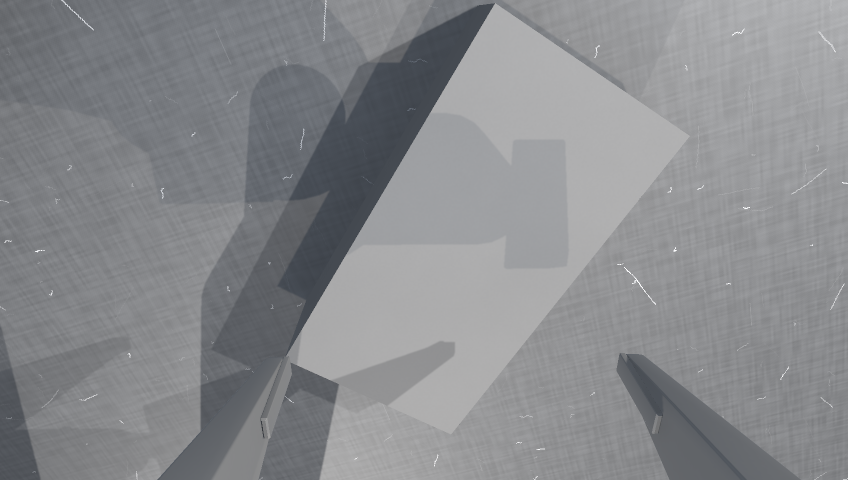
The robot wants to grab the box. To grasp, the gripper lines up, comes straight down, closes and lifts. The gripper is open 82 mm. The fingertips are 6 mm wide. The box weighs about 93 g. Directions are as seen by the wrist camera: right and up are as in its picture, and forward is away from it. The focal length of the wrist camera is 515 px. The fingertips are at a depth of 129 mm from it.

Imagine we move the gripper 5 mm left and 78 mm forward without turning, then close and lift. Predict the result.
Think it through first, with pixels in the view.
Open fingertips: (328, 318) and (531, 316)
Their height above the table: 12 mm
Way in: a finger hits the box at (311, 357).
Answer: A finger hits the box on the way in.

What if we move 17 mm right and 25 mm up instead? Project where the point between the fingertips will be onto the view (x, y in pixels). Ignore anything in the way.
(521, 262)
